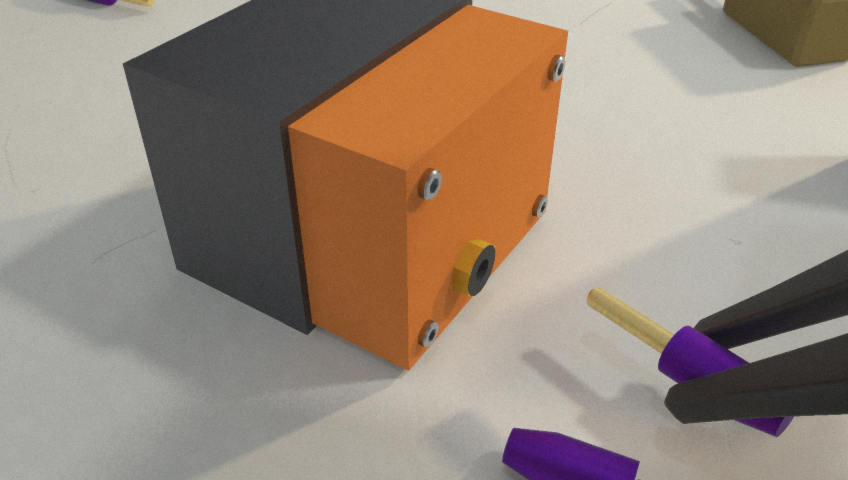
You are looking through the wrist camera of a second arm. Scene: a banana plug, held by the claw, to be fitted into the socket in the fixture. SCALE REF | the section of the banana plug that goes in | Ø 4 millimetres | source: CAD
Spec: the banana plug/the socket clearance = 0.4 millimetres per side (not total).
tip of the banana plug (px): [591, 294]
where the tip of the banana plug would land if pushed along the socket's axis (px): [492, 255]

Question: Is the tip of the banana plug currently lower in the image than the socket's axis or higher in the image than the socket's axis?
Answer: higher
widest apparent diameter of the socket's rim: 25 px
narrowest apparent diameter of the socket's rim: 9 px

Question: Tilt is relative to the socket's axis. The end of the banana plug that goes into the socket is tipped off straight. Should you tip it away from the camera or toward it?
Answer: toward

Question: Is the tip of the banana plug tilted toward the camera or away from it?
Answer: away
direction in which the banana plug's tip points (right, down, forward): [-0.66, -0.46, 0.60]

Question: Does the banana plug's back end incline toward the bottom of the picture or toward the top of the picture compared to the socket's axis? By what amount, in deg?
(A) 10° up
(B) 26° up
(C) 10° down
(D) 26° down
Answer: C

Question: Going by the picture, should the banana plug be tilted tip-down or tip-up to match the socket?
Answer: tip-down
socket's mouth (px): [481, 270]
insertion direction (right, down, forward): [-0.84, -0.35, 0.41]
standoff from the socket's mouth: 20.4 mm

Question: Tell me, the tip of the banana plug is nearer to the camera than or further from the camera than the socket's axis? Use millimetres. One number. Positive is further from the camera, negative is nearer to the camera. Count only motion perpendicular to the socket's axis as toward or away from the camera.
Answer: +2.3
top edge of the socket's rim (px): [486, 258]
